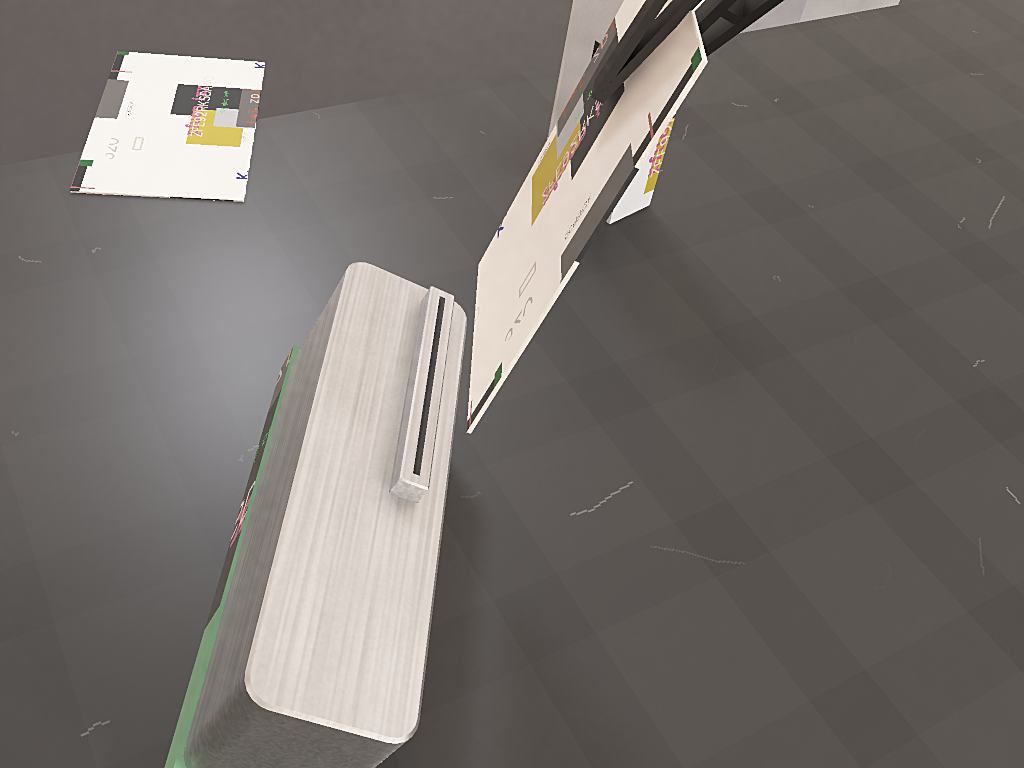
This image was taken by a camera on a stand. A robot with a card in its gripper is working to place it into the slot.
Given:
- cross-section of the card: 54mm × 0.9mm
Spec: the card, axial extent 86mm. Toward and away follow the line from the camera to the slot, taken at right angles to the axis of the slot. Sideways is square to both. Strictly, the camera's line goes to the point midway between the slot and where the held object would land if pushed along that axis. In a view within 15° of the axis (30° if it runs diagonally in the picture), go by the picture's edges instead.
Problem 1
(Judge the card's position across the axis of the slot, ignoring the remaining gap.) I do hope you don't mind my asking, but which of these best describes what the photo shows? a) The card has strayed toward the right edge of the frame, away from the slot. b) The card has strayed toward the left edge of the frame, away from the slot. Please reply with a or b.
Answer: a

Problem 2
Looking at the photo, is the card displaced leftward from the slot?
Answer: No

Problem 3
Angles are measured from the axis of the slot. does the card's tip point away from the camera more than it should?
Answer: no

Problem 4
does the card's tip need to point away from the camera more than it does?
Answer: yes

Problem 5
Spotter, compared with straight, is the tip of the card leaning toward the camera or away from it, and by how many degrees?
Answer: Toward the camera, 2°

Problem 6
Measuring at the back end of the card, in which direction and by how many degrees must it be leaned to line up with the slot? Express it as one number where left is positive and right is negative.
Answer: -5°
